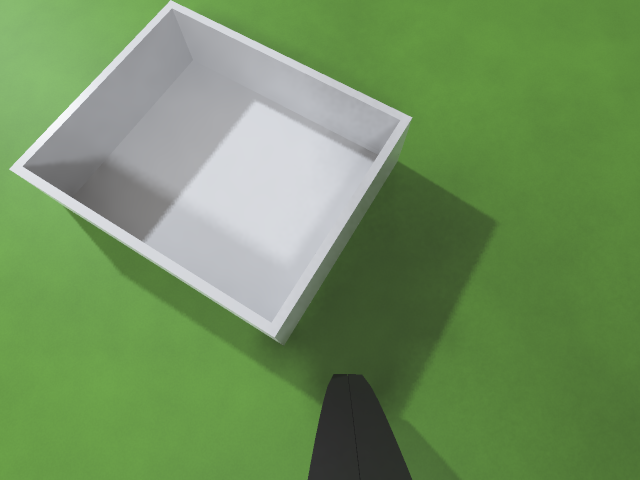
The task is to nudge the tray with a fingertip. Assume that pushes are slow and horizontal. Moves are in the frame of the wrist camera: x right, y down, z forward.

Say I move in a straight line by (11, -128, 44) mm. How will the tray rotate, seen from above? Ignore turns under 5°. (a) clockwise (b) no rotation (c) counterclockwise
c
